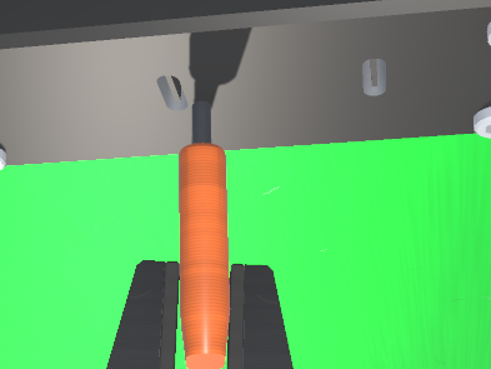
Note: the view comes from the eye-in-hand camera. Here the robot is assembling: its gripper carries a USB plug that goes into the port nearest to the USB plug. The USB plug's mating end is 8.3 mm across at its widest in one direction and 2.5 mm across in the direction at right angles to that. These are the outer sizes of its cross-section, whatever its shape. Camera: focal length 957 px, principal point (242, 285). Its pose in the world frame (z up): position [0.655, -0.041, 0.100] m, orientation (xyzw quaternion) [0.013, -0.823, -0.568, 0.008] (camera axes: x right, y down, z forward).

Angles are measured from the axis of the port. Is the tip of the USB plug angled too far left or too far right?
Too far left

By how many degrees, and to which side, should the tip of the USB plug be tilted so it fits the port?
2° to the right

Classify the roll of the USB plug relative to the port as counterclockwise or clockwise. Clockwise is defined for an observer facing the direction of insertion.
Clockwise

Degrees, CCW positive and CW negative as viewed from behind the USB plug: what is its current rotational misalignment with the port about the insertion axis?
-11°

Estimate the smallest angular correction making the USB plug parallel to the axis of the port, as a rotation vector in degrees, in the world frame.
[3, 2, 0]

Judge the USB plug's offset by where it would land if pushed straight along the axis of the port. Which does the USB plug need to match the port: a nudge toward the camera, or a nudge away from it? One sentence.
It needs a nudge toward the camera.

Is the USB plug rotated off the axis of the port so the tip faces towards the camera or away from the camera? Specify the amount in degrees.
3° towards

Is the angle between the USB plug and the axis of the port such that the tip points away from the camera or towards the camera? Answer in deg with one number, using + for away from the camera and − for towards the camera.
-3

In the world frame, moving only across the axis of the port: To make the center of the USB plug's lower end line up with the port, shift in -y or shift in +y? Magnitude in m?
0.0027 m -y

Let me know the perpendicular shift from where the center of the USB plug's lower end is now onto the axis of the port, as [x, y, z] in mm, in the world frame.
[3.8, -2.7, 0.0]

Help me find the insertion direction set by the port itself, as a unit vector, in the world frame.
[0.00, 0.00, -1.00]
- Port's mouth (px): (172, 93)
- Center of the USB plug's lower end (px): (201, 114)
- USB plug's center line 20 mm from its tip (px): (203, 252)
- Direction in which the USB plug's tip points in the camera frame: [-0.03, -0.95, 0.30]
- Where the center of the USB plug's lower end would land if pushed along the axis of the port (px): (201, 104)
